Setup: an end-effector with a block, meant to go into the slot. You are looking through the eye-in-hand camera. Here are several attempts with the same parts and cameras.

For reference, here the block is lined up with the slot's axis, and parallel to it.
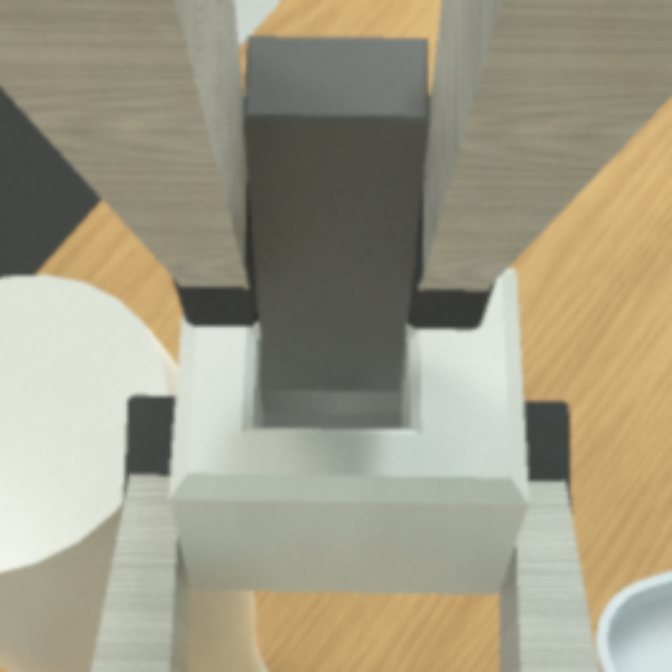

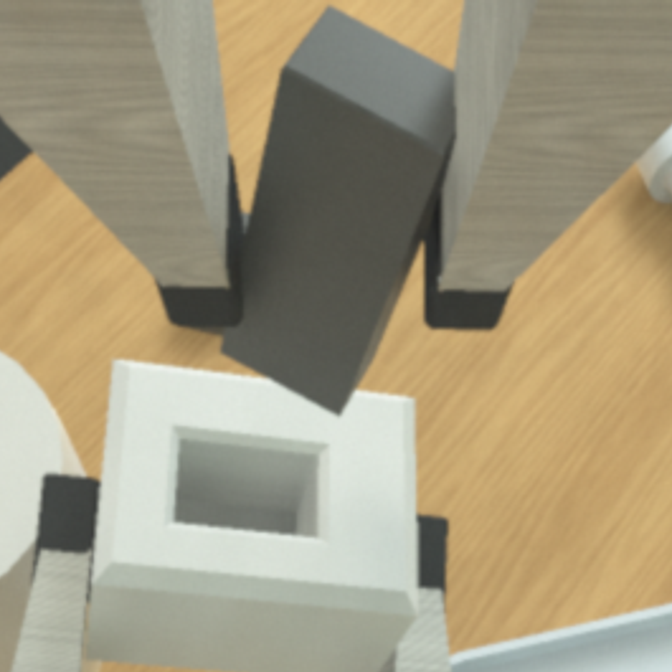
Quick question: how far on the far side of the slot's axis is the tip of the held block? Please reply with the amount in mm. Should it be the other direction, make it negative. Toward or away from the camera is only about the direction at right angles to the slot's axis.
5.8
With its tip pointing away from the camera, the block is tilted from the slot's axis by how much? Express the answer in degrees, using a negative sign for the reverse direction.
0
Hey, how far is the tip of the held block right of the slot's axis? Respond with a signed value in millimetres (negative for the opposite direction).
1.1
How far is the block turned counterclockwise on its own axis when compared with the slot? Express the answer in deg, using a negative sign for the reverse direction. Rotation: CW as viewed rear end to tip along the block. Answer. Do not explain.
-25
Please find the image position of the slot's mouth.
[249, 483]

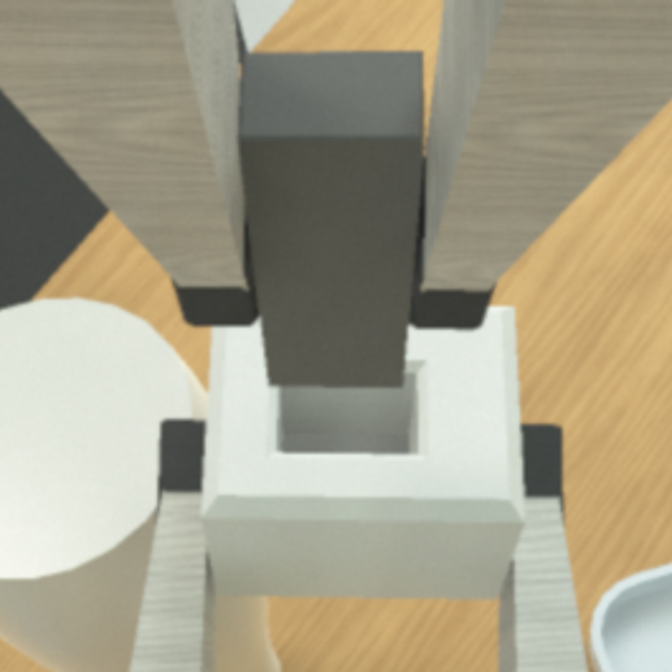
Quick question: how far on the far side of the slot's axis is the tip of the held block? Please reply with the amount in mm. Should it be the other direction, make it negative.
-4.3
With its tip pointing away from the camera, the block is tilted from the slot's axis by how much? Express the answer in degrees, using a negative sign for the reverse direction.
3
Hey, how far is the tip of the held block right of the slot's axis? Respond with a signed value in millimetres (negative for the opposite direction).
-1.7
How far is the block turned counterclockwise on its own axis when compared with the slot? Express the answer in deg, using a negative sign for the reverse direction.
0
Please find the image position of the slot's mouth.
[347, 407]
